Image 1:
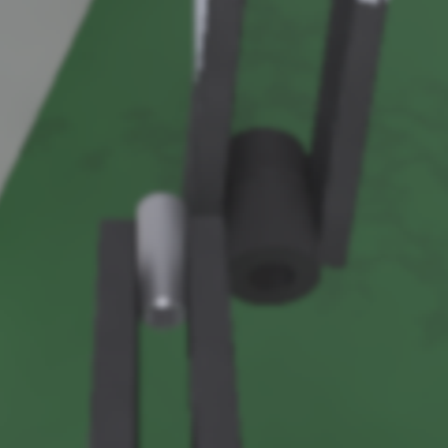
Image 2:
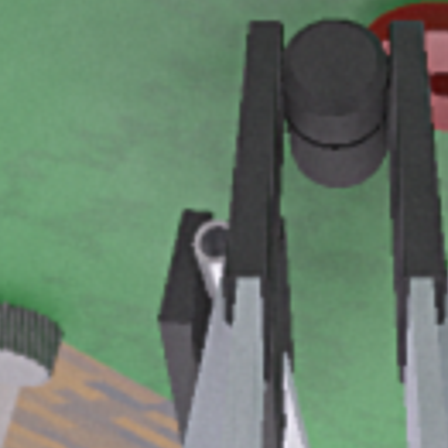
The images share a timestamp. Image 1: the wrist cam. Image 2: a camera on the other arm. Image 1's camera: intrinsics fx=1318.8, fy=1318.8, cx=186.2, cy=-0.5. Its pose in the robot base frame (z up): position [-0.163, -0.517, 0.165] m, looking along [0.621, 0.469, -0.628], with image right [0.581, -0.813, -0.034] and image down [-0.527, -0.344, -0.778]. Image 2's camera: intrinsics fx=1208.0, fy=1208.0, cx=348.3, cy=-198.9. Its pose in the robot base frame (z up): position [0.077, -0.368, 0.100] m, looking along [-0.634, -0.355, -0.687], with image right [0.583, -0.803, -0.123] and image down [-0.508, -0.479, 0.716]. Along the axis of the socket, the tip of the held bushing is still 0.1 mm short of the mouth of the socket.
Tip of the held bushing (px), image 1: (161, 208)
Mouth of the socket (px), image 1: (271, 277)
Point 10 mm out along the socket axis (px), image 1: (276, 337)
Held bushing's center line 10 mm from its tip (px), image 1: (162, 270)
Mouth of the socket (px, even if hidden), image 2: (339, 140)
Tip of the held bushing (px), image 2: (216, 242)
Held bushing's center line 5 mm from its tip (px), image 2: (219, 255)
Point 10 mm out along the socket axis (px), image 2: (341, 169)
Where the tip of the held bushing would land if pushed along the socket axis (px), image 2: (216, 241)
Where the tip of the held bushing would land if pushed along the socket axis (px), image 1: (161, 208)
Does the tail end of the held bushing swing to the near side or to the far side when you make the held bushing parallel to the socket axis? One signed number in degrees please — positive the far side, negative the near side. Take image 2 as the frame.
0
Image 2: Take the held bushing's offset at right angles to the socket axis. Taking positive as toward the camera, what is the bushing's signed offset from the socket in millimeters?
+11.1 mm
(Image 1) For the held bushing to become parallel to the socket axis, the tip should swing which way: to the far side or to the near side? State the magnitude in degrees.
0°
